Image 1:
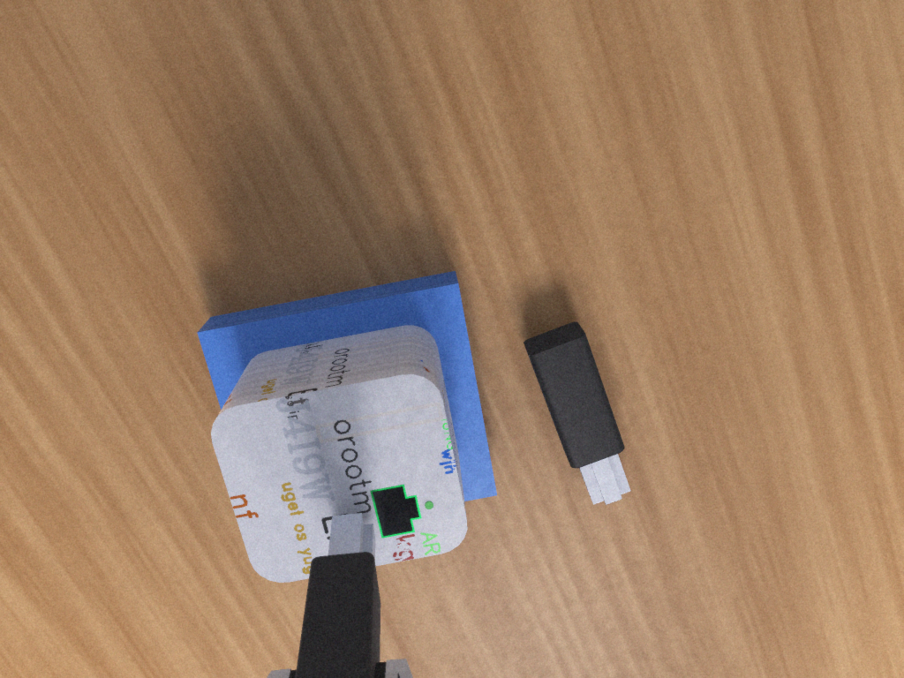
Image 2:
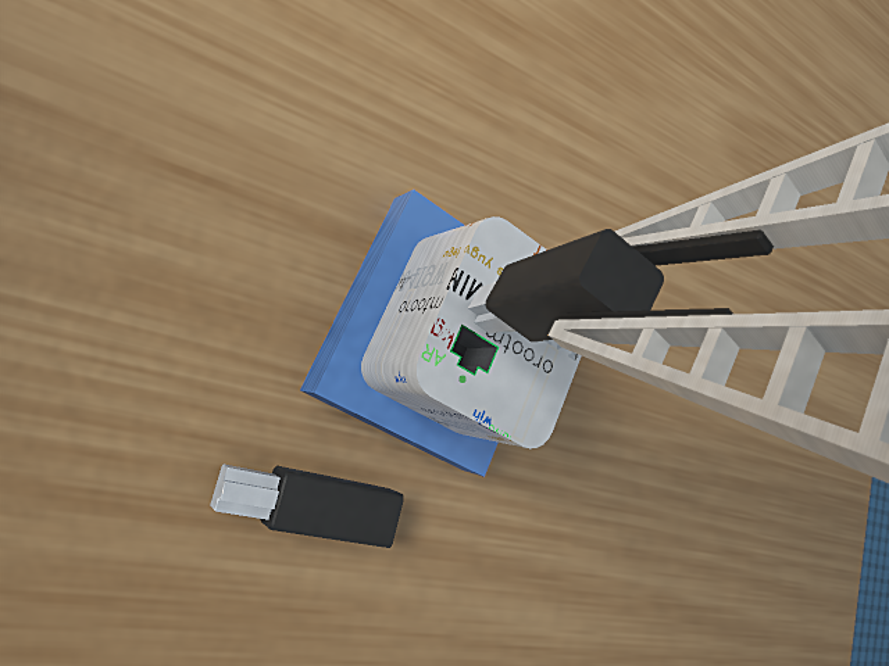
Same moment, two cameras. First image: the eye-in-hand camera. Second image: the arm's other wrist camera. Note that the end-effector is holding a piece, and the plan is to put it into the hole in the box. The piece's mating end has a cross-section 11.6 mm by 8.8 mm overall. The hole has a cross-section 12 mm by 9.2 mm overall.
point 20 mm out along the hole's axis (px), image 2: [521, 349]

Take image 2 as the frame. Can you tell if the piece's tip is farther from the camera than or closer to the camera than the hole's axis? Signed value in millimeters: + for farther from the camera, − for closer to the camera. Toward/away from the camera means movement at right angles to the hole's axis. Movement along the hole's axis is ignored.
4

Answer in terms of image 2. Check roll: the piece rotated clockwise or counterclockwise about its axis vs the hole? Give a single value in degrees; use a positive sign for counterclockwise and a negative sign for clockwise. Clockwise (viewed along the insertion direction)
-6

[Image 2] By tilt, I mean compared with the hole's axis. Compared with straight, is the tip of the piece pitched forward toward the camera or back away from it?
The tip is pitched back away from the camera.
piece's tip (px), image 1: [350, 533]
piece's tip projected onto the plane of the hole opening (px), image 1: [351, 526]
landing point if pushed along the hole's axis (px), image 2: [484, 311]
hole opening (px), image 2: [474, 349]

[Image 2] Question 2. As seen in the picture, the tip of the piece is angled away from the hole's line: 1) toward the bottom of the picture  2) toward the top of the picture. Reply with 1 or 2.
1

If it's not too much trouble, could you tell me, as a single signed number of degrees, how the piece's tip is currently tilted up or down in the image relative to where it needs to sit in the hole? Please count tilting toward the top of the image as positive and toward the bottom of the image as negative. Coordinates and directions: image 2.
-3°

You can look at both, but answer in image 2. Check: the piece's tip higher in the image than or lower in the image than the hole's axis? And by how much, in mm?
higher, 10 mm

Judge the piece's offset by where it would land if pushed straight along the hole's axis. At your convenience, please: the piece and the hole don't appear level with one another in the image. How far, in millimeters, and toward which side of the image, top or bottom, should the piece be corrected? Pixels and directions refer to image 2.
Toward the bottom, 10 mm
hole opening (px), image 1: [392, 511]
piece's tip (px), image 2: [491, 310]
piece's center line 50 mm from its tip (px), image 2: [614, 280]
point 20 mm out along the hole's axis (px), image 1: [390, 564]
